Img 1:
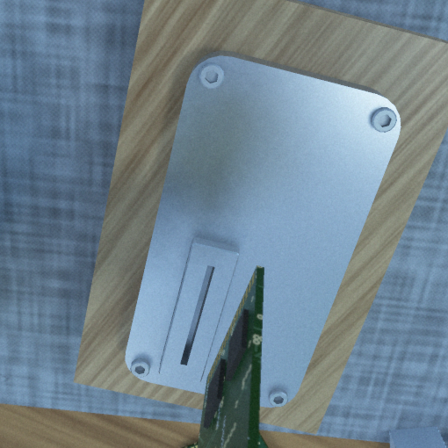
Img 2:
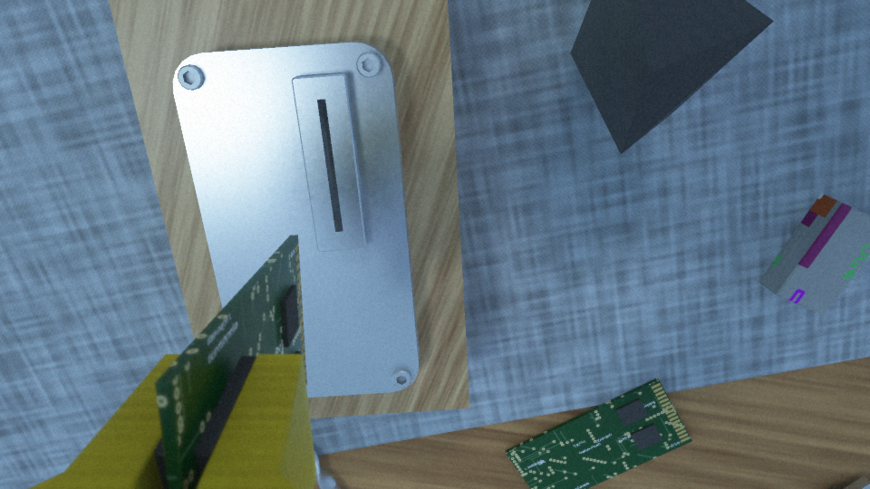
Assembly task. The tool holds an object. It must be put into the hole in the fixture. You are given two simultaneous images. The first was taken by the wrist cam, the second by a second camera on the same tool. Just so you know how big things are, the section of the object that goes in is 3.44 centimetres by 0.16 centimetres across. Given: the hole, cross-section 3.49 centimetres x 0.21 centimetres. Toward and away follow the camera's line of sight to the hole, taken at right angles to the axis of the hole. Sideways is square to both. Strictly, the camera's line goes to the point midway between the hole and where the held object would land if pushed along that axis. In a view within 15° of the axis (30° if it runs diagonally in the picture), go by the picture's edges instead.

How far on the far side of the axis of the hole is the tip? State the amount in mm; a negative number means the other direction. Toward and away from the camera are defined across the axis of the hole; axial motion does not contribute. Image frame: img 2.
+22.0

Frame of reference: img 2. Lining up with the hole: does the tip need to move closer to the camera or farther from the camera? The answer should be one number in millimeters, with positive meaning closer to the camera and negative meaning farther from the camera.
+22.0

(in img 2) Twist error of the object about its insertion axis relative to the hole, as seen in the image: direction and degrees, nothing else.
clockwise 3.8°

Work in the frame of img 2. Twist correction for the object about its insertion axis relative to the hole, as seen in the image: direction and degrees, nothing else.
counterclockwise 3.8°

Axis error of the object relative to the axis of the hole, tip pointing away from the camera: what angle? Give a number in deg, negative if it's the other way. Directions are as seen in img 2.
+7.8

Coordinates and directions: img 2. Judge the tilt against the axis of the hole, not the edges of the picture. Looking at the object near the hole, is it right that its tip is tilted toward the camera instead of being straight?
No

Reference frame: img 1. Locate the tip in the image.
(233, 325)

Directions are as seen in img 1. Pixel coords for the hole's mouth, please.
(196, 317)

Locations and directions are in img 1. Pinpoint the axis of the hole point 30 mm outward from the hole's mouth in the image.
(189, 389)

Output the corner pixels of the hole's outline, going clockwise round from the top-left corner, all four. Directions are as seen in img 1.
(207, 265), (215, 266), (186, 365), (180, 364)

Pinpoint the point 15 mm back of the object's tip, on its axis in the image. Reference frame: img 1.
(228, 378)

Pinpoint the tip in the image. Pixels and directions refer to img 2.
(299, 311)

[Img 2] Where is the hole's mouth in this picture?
(330, 168)

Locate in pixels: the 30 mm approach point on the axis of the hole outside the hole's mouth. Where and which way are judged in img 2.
(308, 203)

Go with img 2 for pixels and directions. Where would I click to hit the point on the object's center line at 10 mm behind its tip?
(290, 328)

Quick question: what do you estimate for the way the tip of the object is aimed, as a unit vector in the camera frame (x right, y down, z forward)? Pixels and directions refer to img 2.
[-0.04, -0.23, 0.97]

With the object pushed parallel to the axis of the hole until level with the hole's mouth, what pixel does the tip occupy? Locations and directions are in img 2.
(324, 252)

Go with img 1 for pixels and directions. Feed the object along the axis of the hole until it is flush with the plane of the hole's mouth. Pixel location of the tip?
(233, 252)

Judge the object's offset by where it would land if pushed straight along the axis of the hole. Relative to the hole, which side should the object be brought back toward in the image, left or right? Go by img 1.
Left

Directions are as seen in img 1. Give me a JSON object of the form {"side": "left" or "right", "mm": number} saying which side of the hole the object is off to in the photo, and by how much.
{"side": "right", "mm": 9.2}

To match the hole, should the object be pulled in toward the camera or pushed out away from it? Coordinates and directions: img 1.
Pushed out

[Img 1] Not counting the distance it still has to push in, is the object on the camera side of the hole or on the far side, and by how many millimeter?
On the camera side, 21.7 mm.
